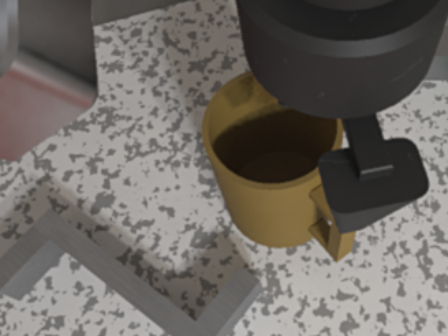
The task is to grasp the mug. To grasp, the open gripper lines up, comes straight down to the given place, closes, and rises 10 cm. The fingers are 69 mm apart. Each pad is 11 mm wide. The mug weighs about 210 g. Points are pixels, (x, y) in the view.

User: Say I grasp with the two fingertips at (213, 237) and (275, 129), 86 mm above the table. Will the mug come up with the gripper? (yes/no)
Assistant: yes
